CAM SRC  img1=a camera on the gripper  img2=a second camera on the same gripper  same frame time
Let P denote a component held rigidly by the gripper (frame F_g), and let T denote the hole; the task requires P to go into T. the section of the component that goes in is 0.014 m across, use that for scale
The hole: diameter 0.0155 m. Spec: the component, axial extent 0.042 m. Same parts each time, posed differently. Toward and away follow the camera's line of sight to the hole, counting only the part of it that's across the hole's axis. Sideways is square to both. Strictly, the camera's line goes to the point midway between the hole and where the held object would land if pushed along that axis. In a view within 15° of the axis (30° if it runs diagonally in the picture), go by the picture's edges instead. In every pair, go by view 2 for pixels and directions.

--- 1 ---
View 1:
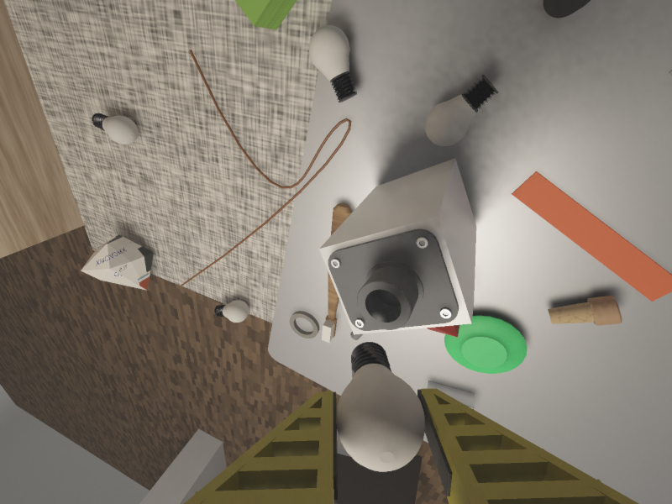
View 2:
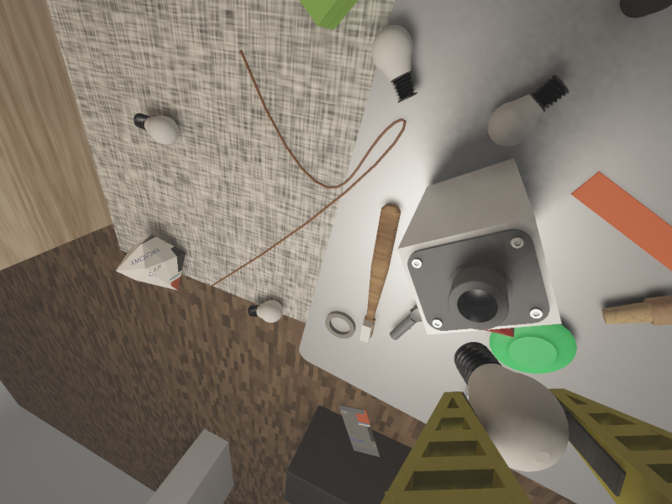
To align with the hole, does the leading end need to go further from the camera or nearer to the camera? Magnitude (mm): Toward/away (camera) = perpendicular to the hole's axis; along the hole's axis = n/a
Nearer, 12.0 mm
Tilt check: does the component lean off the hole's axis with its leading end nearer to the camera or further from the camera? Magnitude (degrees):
Further, 5.3°
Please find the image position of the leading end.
(471, 356)
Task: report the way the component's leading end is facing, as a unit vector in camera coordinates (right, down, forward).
[-0.01, -0.28, 0.96]

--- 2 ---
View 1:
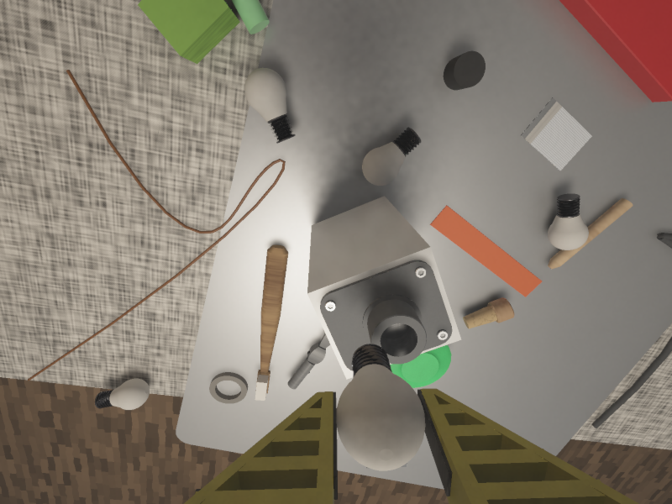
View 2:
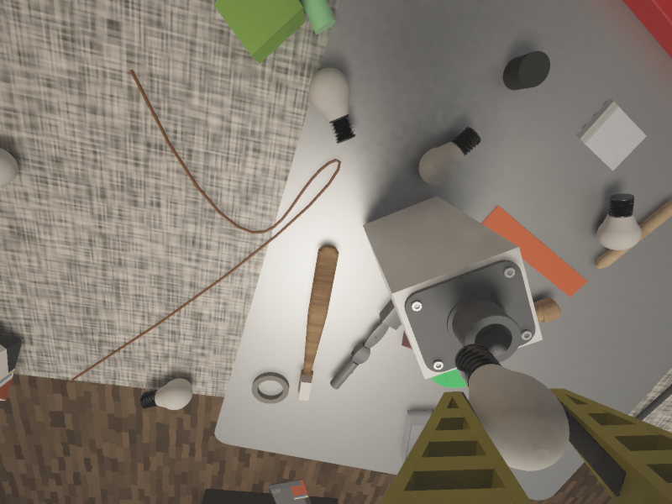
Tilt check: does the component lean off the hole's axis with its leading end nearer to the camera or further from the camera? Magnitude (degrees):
Further, 2.0°
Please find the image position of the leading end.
(472, 359)
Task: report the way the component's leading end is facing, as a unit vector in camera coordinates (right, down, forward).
[0.01, -0.23, 0.97]

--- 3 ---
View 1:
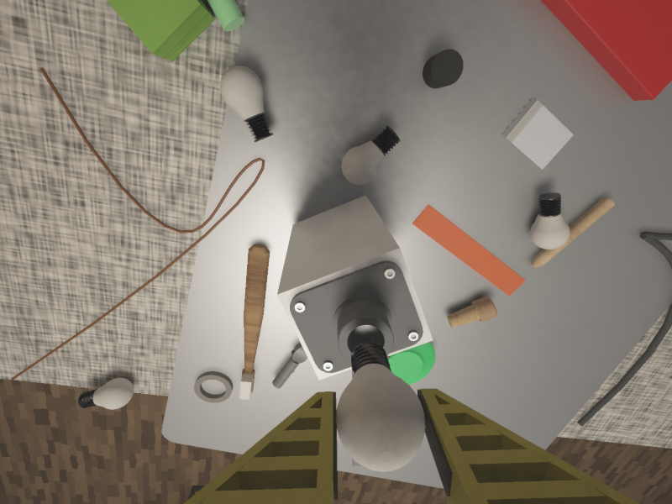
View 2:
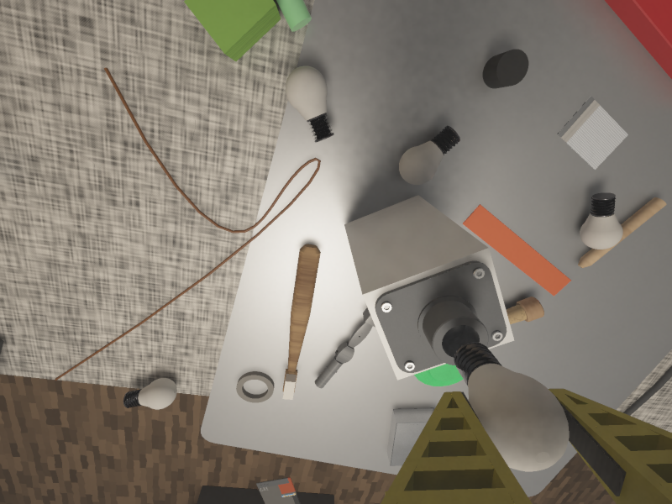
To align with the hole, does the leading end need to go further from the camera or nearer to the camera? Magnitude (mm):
0.0 mm
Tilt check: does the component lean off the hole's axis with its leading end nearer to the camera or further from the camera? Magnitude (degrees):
0.0°
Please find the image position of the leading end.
(471, 356)
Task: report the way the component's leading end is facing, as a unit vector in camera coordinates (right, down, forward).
[-0.01, -0.28, 0.96]

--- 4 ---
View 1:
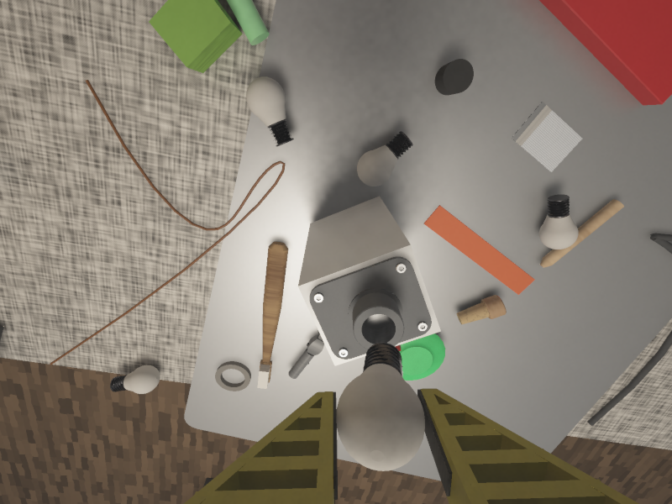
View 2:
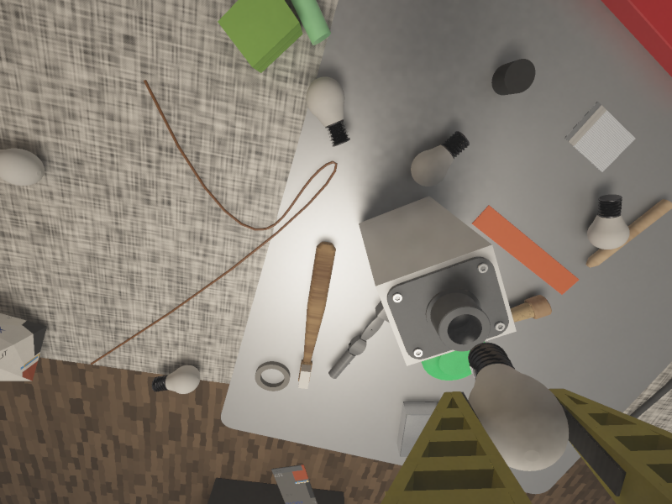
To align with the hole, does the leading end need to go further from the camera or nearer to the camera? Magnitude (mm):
Further, 1.7 mm
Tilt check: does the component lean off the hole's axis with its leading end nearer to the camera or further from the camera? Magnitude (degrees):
Further, 5.4°
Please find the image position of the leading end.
(486, 357)
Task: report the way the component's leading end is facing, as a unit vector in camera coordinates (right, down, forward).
[0.18, -0.27, 0.95]

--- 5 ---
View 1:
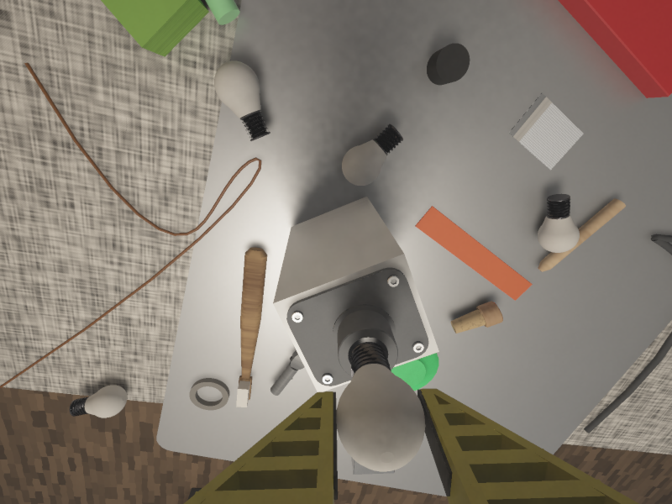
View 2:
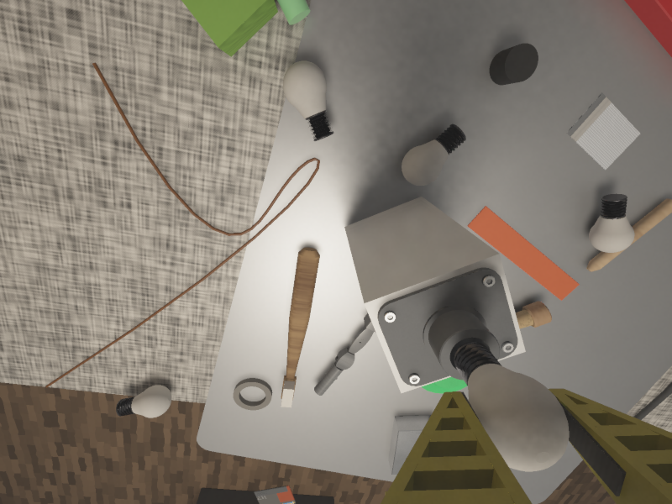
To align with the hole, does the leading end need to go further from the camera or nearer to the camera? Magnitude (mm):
0.0 mm
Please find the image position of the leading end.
(470, 356)
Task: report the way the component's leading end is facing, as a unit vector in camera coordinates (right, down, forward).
[-0.01, -0.28, 0.96]

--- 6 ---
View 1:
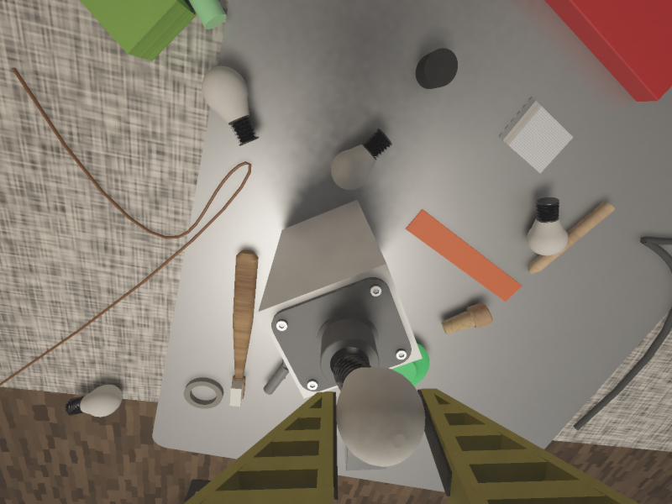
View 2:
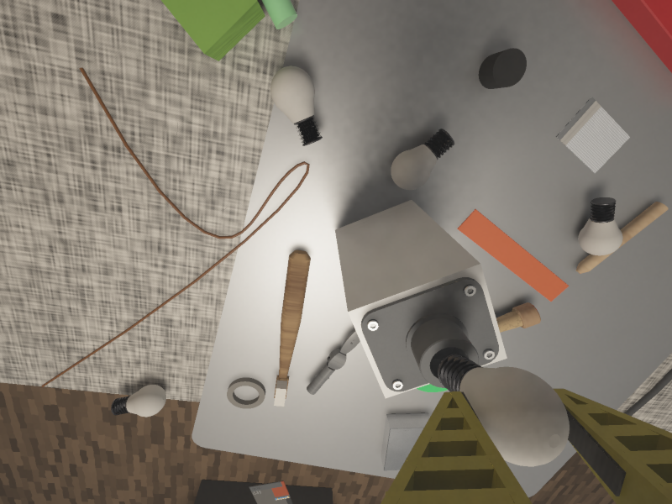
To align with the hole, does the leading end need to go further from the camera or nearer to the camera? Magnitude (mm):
Nearer, 0.2 mm
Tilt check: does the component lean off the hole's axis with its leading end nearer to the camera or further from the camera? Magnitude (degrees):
Further, 5.3°
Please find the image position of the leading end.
(452, 370)
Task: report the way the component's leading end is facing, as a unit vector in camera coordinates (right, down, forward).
[-0.24, -0.05, 0.97]
